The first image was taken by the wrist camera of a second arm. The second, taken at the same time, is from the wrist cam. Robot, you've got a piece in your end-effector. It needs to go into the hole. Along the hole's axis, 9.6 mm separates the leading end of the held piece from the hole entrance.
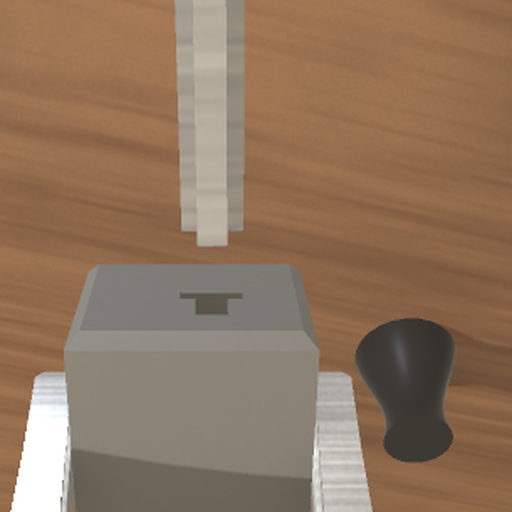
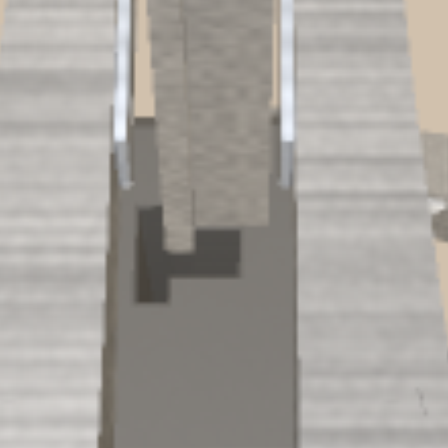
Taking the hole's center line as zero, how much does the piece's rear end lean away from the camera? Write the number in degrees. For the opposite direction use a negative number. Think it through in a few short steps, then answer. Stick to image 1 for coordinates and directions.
If it were straight, the piece would be seen about 73° from end-on
It's seen about 71° from end-on
Its rear end leans 73 - 71 = 2° nearer to the camera, so its leading end points further from the camera
Answer: -2

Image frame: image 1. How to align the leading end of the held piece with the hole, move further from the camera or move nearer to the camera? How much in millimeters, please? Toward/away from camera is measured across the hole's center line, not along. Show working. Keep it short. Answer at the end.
Image 1: leading end at (212, 236), hole at (212, 302)
Image 2: leading end at (217, 205), hole at (188, 252)
Let g be the gap along the axis, d the offset away from image 1's camera, and s the offset to the right in image 1
s ≈ 0.0 mm
In image 1 it looks 8.0 mm out along the axis: 0.93 g + 0.36 d = 8.0
In image 2 it looks 2.7 mm across the axis (right is positive): -0.99 d + 0.13 s = 2.7
Solving: g = 9.7 mm, d = -2.7 mm
Answer: further, 2.7 mm
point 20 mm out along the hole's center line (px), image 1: (212, 145)
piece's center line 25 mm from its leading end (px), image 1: (209, 17)
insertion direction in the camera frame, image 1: [0.00, 0.88, 0.48]
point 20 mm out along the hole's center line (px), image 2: (175, 150)
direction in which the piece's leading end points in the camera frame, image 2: [-0.02, 0.49, 0.87]
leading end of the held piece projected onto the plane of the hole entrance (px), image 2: (221, 251)
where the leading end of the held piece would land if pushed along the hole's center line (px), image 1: (212, 310)
